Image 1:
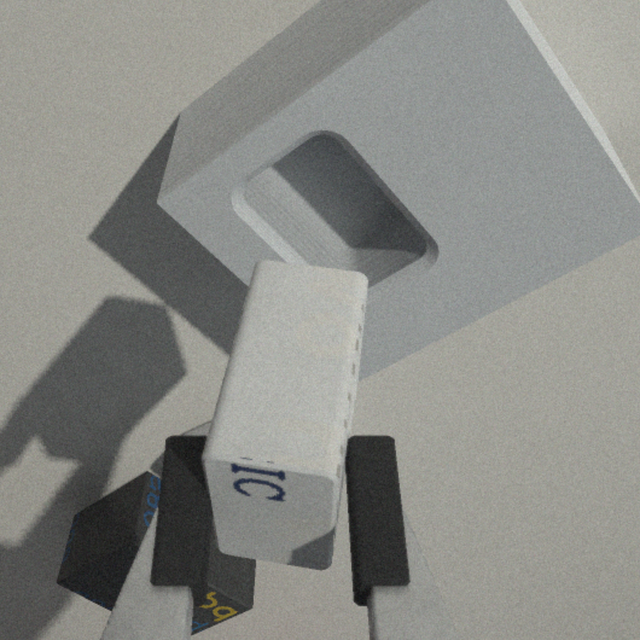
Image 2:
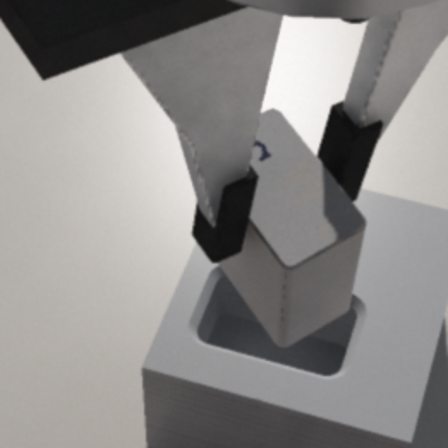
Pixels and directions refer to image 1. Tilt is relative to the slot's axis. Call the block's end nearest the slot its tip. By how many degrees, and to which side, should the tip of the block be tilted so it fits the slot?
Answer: 9° to the left

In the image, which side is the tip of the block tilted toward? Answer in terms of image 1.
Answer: Right

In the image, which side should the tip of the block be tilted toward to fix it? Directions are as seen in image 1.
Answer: Left

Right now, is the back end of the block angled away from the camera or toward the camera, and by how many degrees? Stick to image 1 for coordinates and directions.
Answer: Away from the camera, 8 degrees

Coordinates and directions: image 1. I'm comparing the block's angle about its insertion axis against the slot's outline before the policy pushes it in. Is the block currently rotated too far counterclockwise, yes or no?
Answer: No.

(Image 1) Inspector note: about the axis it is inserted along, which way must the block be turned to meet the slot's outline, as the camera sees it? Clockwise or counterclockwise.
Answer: counterclockwise

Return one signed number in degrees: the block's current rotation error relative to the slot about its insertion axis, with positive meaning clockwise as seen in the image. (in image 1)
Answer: 40

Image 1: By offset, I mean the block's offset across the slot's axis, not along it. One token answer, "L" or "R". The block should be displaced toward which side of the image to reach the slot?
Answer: R

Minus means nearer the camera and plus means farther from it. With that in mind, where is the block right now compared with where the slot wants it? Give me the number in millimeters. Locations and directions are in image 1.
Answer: +3.5 mm
